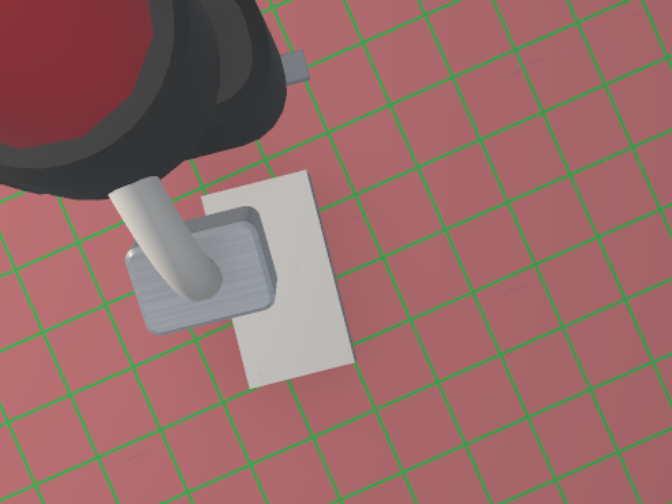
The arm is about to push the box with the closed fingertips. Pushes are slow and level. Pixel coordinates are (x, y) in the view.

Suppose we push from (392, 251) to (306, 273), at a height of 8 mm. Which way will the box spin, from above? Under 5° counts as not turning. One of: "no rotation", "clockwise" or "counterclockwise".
no rotation
